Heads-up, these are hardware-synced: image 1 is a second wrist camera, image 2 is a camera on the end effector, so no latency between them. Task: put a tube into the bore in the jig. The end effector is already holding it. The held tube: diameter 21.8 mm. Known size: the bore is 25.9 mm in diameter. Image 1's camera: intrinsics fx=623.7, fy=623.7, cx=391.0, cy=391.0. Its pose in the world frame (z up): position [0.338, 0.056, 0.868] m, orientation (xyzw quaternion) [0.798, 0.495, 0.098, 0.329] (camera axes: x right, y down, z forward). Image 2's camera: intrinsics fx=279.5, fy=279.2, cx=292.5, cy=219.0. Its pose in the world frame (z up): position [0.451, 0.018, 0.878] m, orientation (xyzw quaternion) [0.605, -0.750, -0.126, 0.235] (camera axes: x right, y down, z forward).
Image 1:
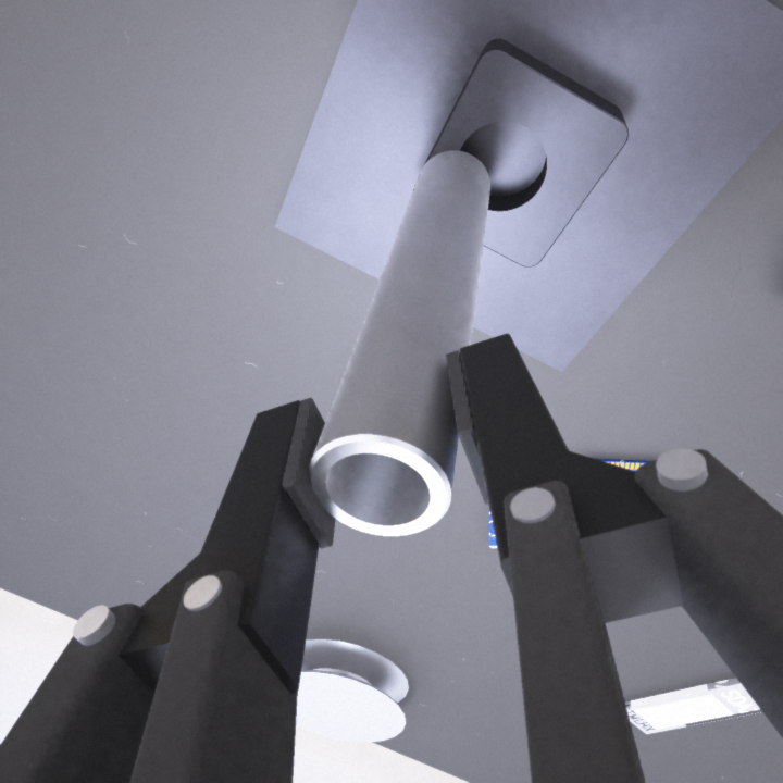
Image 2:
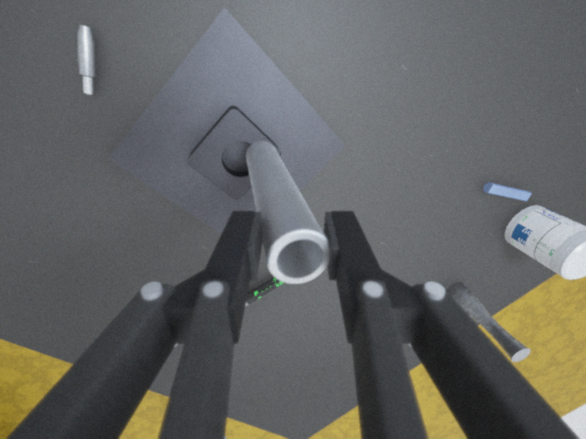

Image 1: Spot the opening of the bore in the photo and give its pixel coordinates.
[501, 168]

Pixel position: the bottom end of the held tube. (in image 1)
[453, 187]

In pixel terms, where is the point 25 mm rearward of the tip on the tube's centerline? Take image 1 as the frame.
[444, 222]

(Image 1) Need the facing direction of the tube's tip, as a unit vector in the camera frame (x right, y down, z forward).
[0.17, -0.62, 0.76]

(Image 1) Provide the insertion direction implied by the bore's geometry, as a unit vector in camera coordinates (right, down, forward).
[0.17, -0.62, 0.76]

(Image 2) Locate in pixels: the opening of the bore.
[240, 159]

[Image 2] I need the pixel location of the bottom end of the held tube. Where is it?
[261, 156]

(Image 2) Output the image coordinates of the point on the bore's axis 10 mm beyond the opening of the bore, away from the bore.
[241, 163]

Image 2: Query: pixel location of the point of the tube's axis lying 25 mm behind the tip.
[265, 167]

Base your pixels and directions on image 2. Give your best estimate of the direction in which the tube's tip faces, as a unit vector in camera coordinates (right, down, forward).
[-0.20, -0.47, 0.86]

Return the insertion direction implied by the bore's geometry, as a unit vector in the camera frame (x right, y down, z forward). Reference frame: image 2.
[-0.20, -0.47, 0.86]

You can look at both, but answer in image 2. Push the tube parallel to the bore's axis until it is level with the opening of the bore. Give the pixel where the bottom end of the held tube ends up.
[261, 156]

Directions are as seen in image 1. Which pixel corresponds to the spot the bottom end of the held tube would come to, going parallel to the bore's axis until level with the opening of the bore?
[453, 187]

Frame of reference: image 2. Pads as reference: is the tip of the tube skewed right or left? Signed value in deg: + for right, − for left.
-12

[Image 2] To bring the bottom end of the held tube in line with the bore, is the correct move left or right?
left

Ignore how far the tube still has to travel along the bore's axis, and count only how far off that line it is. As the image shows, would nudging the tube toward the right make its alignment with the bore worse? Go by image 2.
Yes
